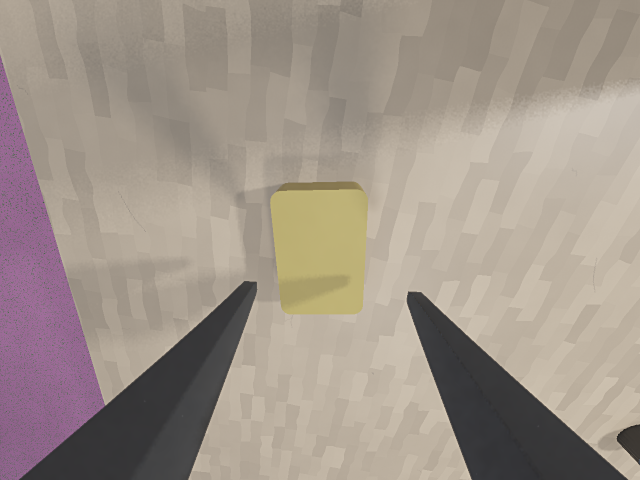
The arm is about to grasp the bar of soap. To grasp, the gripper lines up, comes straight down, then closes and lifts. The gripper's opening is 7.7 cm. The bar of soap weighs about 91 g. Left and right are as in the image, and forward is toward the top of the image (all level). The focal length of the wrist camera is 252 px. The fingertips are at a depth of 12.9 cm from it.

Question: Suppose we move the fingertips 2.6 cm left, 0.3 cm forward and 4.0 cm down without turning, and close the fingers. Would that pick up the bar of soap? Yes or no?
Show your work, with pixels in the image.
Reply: Open fingertips: (233, 246) and (350, 254)
Their height above the table: 1.3 cm
Way in: a finger hits the bar of soap at (351, 266).
Answer: No
